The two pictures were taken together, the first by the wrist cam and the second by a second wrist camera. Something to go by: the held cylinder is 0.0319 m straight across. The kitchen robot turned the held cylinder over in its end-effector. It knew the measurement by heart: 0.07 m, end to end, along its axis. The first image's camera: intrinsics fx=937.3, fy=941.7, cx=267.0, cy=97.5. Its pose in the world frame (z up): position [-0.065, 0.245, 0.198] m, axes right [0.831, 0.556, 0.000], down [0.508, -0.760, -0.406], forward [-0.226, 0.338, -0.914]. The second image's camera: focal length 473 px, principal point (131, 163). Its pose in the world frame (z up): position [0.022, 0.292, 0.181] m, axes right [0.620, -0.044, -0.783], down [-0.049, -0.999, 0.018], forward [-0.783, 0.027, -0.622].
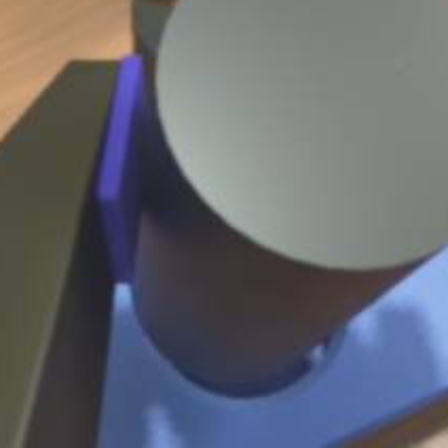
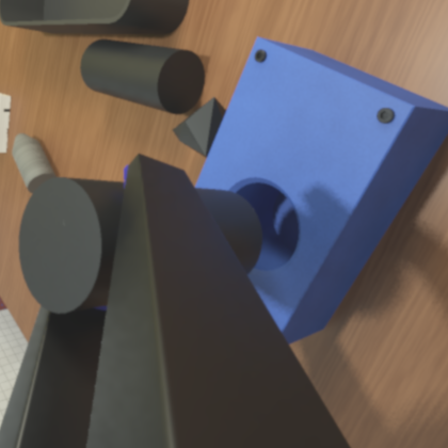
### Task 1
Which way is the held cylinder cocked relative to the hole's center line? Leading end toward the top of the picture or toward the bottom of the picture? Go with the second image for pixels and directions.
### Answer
down
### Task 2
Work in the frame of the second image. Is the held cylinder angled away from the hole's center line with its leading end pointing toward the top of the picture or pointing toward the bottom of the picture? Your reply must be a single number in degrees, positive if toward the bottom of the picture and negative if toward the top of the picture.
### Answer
4
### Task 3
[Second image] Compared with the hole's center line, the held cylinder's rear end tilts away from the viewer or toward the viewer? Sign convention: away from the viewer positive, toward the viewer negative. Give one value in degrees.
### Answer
-9
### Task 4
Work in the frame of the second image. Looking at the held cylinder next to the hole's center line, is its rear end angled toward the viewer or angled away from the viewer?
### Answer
toward
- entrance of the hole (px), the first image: (244, 298)
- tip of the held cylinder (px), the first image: (233, 276)
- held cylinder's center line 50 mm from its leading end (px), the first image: (297, 164)
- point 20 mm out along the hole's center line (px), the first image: (241, 270)
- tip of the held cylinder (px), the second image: (220, 235)
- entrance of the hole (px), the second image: (256, 226)
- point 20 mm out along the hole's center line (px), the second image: (220, 232)
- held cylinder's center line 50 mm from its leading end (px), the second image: (116, 240)
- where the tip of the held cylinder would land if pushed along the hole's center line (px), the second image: (255, 230)
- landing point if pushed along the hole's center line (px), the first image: (237, 302)
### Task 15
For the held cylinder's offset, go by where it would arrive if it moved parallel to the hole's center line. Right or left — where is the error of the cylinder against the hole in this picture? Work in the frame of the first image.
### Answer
Left
